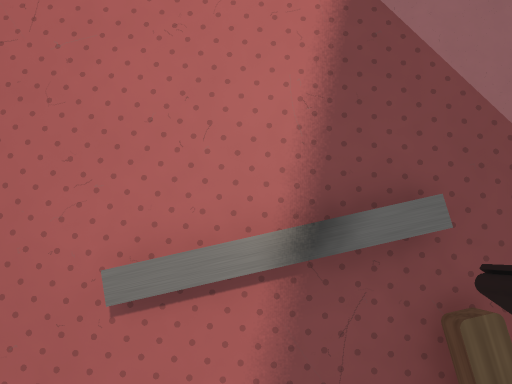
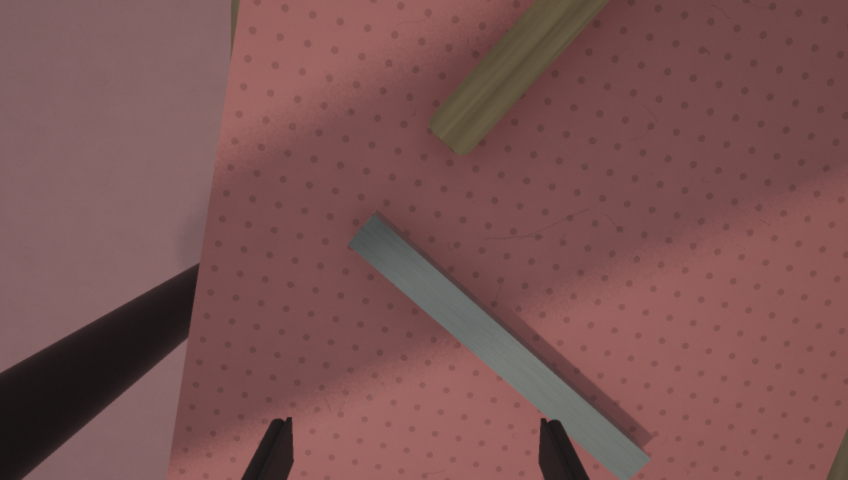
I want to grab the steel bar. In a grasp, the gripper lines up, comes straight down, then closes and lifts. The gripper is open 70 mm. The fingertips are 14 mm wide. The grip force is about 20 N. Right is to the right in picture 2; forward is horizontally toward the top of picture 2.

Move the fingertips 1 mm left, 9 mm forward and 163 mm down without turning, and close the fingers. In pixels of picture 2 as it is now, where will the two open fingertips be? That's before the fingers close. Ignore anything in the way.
[356, 269] and [475, 270]

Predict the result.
It swings in the fingers, since they grip too far from its center of mass.
